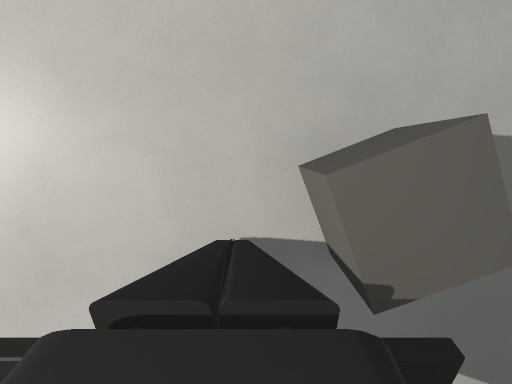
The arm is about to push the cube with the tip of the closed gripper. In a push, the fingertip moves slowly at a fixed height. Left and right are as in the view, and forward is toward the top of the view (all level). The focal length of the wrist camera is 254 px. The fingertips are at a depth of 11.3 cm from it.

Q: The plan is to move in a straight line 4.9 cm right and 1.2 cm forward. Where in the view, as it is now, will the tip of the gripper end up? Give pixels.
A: [345, 219]

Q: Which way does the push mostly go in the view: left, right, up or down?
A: right

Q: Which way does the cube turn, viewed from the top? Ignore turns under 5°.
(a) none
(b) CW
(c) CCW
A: c
